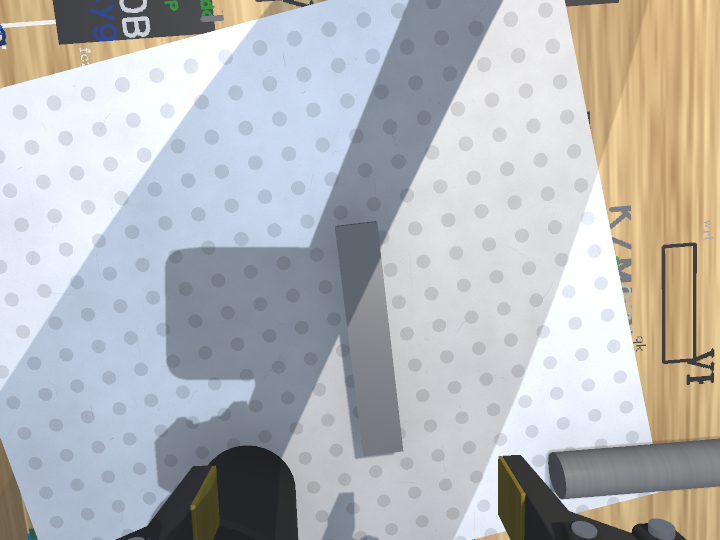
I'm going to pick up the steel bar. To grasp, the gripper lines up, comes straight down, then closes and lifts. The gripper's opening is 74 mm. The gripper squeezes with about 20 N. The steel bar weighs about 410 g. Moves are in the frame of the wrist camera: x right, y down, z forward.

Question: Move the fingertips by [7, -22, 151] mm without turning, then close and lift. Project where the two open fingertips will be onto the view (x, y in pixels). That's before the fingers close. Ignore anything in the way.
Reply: [306, 335] and [436, 331]

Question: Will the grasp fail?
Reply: No.
